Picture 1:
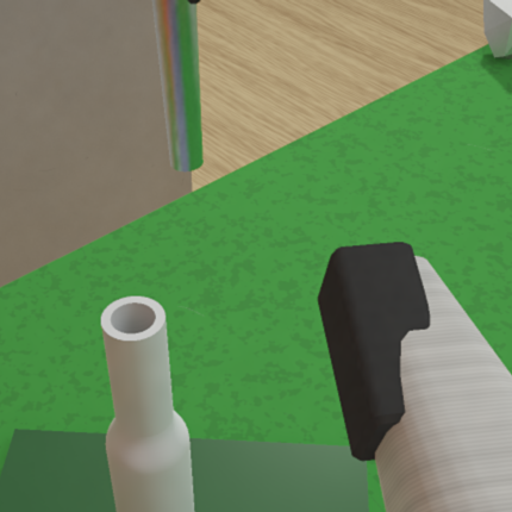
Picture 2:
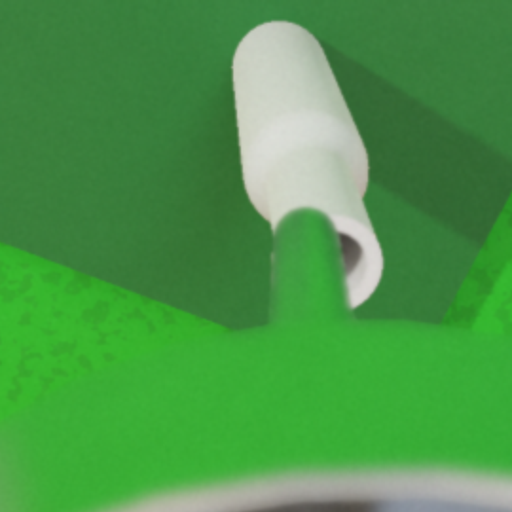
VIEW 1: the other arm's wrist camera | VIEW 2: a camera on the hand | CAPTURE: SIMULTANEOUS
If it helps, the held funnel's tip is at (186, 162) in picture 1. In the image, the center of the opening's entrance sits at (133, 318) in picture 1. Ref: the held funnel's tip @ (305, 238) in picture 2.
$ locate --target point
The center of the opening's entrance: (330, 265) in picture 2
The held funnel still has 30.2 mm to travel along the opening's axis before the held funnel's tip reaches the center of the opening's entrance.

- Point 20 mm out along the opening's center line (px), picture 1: (124, 240)
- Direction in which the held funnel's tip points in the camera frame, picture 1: [0.07, 0.76, 0.65]
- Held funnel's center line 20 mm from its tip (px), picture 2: (312, 325)
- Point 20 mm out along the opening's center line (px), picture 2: (348, 332)
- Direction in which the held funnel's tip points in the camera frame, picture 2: [-0.07, -0.52, 0.85]
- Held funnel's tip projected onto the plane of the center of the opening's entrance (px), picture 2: (286, 148)
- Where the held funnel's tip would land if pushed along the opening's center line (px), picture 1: (193, 283)

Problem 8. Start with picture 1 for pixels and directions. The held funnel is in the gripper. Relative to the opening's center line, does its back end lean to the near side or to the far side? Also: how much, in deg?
3 degrees to the far side

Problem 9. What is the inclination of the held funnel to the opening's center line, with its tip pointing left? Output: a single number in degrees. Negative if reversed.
-1

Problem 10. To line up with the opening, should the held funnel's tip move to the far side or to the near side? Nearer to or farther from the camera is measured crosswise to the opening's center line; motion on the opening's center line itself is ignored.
Near side

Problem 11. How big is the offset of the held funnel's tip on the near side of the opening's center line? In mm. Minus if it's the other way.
-8.9
